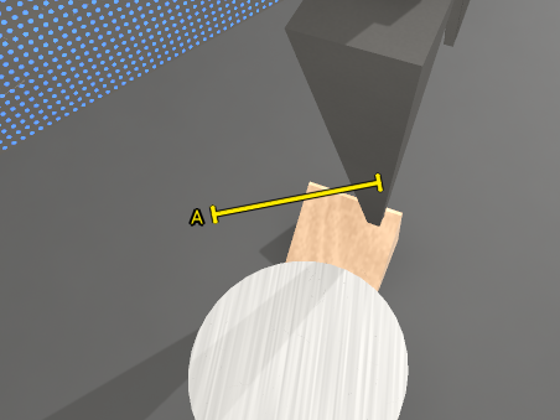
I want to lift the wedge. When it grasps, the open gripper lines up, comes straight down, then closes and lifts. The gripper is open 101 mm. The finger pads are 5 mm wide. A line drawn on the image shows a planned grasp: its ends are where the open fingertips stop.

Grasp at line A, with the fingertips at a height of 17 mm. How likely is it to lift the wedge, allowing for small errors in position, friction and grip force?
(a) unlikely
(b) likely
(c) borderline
a
